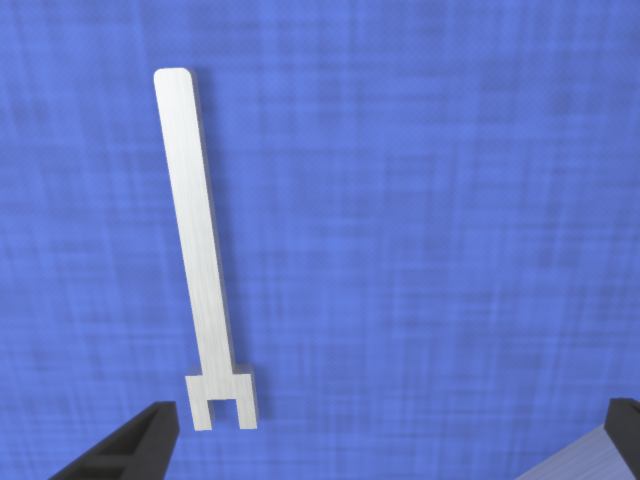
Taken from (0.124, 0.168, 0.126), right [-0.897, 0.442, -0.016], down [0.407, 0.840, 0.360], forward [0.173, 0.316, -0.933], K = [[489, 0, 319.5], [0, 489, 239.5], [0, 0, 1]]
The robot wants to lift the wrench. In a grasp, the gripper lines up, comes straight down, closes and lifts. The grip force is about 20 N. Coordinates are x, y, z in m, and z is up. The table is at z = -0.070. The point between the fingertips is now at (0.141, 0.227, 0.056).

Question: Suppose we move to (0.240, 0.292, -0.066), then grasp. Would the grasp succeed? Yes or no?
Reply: Yes

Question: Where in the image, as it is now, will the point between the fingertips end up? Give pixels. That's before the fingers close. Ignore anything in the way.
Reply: (226, 409)
